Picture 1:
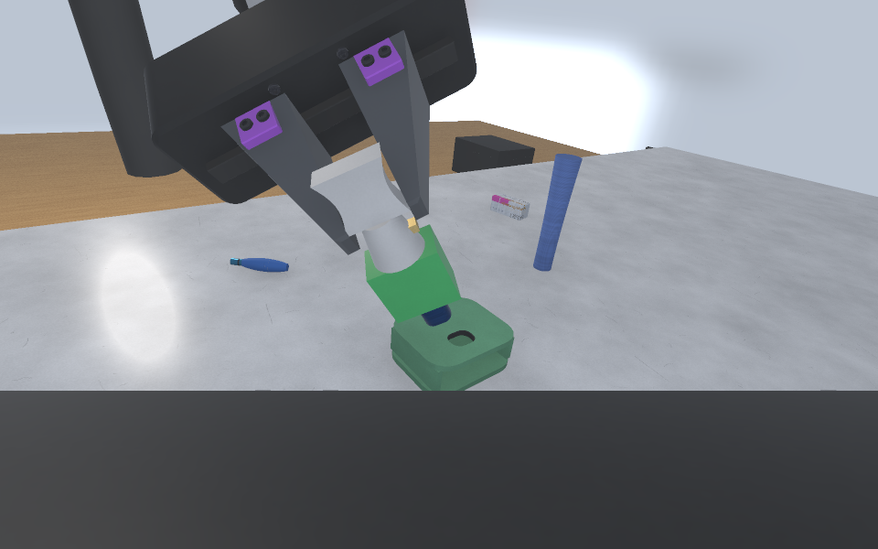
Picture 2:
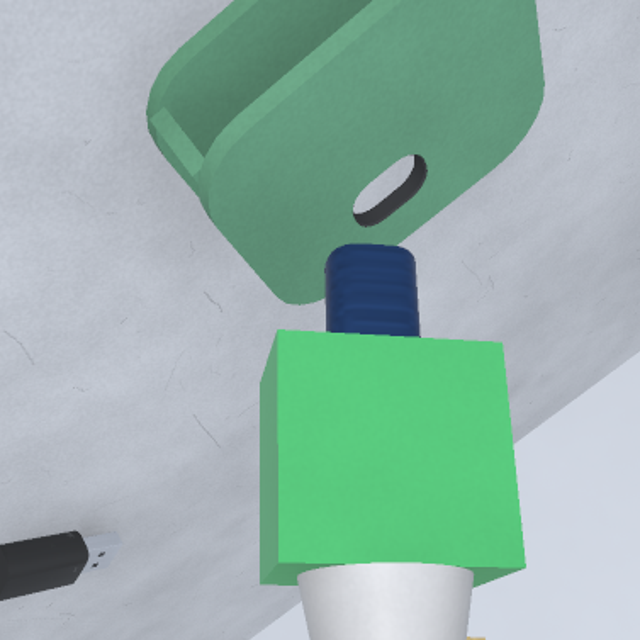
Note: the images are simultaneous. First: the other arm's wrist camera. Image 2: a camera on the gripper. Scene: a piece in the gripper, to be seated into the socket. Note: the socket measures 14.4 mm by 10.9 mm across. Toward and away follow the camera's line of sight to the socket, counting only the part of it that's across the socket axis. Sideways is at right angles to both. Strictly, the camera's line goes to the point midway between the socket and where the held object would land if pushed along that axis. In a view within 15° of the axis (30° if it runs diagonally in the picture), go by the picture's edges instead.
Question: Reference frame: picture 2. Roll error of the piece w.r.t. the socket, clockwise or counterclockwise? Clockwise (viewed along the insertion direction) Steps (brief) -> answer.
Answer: Across its tip, its midline runs from (328, 258) to (410, 263)
Matched to the socket, that would run from (329, 269) to (410, 252)
So it's rolled about 30° clockwise
Answer: Clockwise
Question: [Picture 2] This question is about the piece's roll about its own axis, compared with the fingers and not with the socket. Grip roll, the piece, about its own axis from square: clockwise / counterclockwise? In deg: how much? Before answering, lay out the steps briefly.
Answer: Across its tip, its midline runs from (328, 258) to (410, 263)
Square in the fingers, that would run from (327, 261) to (411, 261)
So it's rolled about 7° clockwise
Answer: Clockwise, 7°
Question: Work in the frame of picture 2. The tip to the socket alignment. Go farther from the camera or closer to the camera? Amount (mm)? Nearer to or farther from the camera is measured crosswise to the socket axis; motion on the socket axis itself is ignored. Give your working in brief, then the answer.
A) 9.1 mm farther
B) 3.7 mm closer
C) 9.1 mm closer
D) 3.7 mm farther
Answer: Picture 2: tip at (369, 261), socket at (390, 191)
Picture 1: tip at (438, 316), socket at (461, 337)
Let g be the gap along the axis, d the offset away from picture 2's camera, and s the offset to the right in picture 2
s ≈ -9.8 mm
In picture 2 it looks 5.6 mm out along the axis: 0.83 g + 0.55 d + 0.02 s = 5.6
In picture 1 it looks 8.9 mm out along the axis: 0.8 g - 0.35 d + 0.48 s = 8.9
Solving: g = 13.0 mm, d = -9.1 mm
Answer: A
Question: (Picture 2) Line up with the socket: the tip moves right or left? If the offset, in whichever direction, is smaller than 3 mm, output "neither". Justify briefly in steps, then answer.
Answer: Tip at (369, 261), socket at (390, 191)
Gap along the axis ≈ 12.9 mm
Pushed straight in, it lands at (326, 210)
Its miss has a component of 60.1 px left
Scale that way ≈ 6.11 px/mm
Offset = 60.1 / 6.11 = 9.8 mm
Answer: Right
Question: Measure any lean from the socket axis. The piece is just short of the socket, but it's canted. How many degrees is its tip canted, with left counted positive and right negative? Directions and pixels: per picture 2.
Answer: -31°
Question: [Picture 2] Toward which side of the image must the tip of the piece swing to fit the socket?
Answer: Left
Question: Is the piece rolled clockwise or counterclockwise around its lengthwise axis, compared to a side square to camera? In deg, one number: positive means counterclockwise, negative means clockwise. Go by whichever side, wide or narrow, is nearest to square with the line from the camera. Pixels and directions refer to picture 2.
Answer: -16
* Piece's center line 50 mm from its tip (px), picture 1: (399, 252)
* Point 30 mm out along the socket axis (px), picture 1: (468, 290)
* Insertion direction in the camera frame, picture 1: [-0.10, 0.87, 0.48]
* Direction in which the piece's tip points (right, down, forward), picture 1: [0.34, 0.63, 0.69]
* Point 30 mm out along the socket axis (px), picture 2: (498, 310)
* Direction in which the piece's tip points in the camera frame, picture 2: [0.00, -0.94, 0.33]
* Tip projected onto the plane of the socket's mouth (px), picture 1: (436, 336)
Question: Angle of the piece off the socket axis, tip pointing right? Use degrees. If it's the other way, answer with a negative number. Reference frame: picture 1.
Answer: 23
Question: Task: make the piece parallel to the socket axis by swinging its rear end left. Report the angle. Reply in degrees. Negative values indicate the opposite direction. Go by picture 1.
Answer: -23
